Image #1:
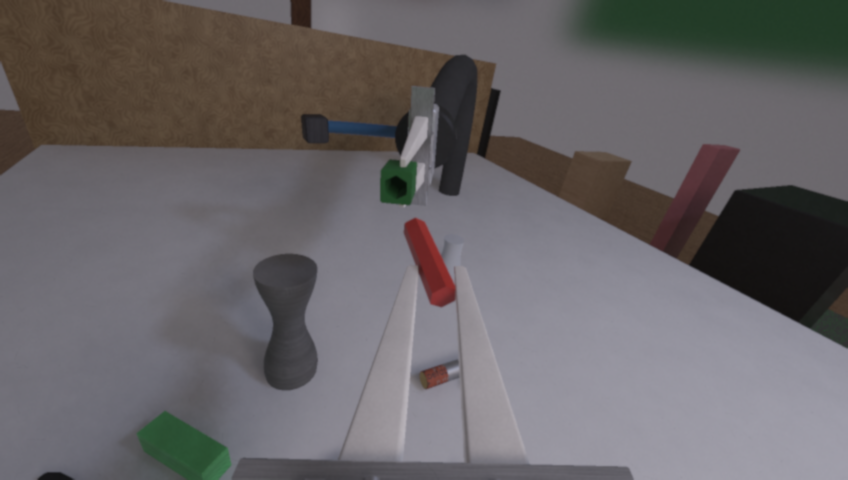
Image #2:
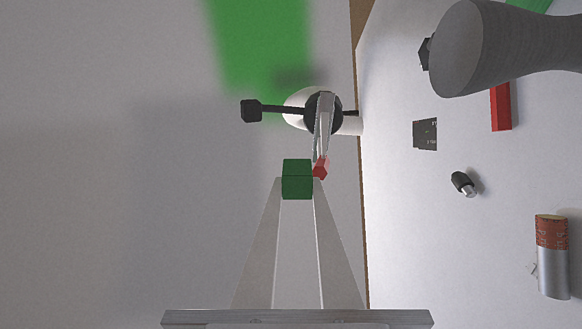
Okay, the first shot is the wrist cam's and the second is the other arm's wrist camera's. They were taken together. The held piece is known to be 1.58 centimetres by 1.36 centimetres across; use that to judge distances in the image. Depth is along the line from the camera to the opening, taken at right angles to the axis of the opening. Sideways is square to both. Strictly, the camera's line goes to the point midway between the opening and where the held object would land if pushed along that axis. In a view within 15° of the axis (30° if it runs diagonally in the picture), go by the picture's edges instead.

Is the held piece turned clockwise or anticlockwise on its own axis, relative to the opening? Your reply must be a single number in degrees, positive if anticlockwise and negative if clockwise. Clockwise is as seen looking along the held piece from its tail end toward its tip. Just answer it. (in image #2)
-2
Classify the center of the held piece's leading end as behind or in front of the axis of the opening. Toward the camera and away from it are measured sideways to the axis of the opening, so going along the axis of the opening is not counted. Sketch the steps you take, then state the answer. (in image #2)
Image #2: tip at (319, 173), opening at (297, 169)
Image #1: tip at (414, 227), opening at (395, 187)
Let g be the gap along the axis, d the offset away from image #2's camera, and s the offset to the right in image #2
s ≈ 19.3 mm
In image #2 it looks -4.0 mm out along the axis: 0.58 g - 0.81 d + 0.07 s = -4.0
In image #1 it looks 22.6 mm across the axis (right is positive): 0.93 d + 0.36 s = 22.6
Solving: g = 14.3 mm, d = 16.8 mm
Final answer: behind
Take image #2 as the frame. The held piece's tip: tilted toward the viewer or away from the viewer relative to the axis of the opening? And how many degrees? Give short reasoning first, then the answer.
Tip at (319, 173)
50 mm back along its center line: (322, 162)
If it were straight, that would be at (315, 146)
The difference has a component of 14.4 px away from the viewer
At about 0.75 px/mm, that's 14.4 / 0.75 = 19.2 mm
Its tail end leans asin(19.2 / 50) = 23° that way, so its tip points toward the viewer
Final answer: toward, 23°
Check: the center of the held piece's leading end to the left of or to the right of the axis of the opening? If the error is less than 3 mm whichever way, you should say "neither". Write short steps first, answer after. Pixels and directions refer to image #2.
Tip at (319, 173), opening at (297, 169)
Gap along the axis ≈ 14.3 mm
Pushed straight in, it lands at (320, 182)
Its miss has a component of 22.2 px to the right
Scale that way ≈ 1.15 px/mm
Offset = 22.2 / 1.15 = 19.3 mm
Final answer: right
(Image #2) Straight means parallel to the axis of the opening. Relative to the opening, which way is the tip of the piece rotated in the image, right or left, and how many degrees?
Left, 8 degrees
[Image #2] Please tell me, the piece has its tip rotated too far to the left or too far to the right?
Too far to the left.
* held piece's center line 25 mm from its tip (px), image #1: (424, 251)
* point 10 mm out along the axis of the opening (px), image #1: (393, 192)
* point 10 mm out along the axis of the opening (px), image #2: (297, 162)
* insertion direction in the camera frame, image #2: [0.00, 0.56, -0.83]
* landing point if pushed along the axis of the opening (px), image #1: (416, 218)
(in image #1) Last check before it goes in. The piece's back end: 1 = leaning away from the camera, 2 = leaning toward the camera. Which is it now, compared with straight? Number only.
1
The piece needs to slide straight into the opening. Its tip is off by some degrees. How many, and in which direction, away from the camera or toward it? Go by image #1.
3 degrees, toward the camera.
